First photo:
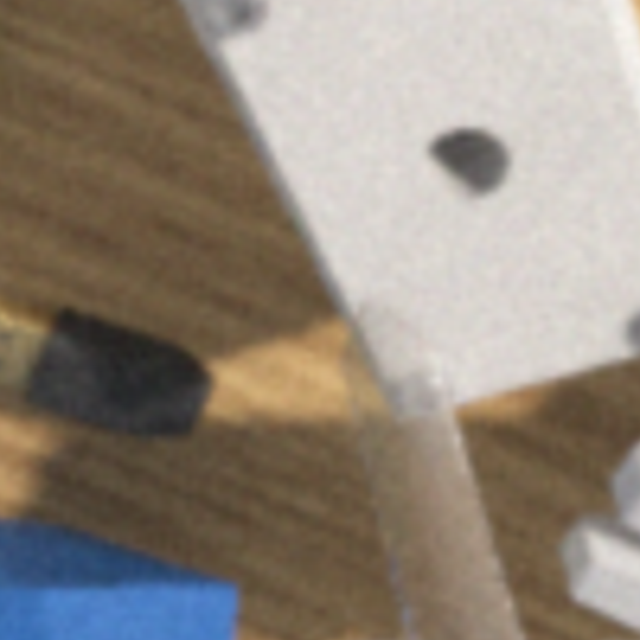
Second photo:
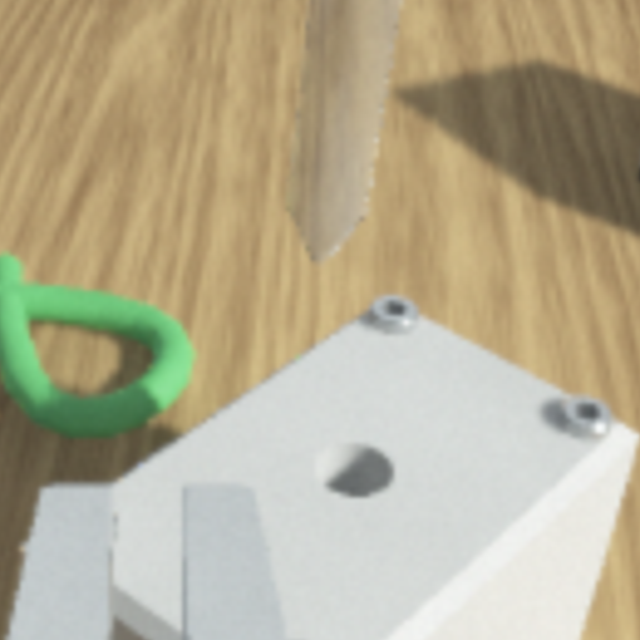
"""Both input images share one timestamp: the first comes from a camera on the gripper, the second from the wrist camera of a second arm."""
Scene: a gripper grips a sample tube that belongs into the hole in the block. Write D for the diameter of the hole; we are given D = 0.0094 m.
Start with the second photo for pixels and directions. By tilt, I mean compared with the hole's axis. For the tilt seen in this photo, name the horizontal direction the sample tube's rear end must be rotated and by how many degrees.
Left, 3.5°
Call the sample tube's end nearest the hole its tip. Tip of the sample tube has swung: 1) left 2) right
1
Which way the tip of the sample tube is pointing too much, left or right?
It points too much to the left.
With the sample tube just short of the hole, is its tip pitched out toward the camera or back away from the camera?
Back away from the camera
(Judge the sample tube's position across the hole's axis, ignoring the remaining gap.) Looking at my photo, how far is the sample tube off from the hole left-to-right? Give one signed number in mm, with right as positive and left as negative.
-6.0 mm
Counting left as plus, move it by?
-6.0 mm
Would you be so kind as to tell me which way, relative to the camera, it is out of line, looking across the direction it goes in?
Away from the camera
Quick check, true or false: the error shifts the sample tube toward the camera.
False
